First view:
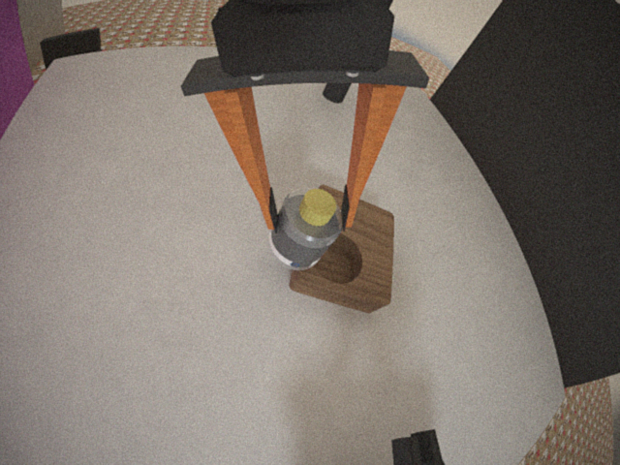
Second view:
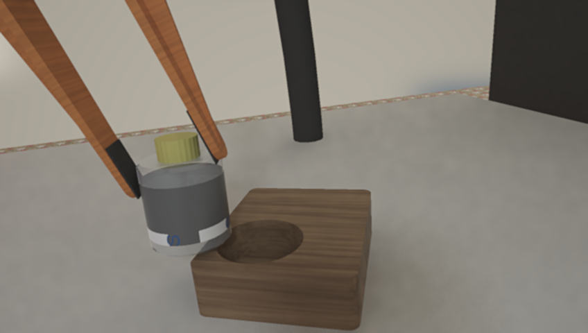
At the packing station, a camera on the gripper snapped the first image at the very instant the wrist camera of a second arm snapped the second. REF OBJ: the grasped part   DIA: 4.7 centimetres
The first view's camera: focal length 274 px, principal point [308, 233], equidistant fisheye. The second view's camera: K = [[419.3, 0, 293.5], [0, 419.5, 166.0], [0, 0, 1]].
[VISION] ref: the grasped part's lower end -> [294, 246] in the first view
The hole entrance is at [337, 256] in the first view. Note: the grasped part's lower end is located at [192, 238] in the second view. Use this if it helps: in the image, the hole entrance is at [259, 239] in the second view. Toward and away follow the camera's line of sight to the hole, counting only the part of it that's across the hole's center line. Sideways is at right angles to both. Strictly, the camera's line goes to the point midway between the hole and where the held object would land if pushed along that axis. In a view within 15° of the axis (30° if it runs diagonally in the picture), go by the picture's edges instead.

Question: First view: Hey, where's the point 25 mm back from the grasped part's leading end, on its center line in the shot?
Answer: [303, 230]

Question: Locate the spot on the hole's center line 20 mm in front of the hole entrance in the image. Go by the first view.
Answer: [347, 246]

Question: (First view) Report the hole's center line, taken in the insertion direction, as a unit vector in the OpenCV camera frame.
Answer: [-0.32, 0.47, 0.82]

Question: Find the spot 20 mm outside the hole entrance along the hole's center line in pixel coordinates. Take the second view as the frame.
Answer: [256, 208]

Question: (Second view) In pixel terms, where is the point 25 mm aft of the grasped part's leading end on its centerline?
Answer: [186, 199]

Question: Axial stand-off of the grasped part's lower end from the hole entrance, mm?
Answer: 1.4 mm

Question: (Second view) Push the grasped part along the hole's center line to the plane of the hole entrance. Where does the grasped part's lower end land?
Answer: [192, 241]

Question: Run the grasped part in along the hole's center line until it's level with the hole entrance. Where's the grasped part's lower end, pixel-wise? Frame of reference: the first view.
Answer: [294, 246]

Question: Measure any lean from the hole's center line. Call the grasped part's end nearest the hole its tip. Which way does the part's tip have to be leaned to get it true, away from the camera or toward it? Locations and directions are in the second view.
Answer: Away

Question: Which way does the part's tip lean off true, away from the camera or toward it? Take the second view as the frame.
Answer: Toward

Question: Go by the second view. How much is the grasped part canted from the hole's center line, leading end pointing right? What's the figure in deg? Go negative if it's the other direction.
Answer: -1

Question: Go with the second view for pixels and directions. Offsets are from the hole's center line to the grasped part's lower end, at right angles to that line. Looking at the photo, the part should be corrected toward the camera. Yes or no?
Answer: Yes

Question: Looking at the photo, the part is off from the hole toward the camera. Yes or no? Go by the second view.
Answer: No

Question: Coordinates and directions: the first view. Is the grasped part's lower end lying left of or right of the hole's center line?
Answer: left

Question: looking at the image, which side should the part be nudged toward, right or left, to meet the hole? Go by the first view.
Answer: right
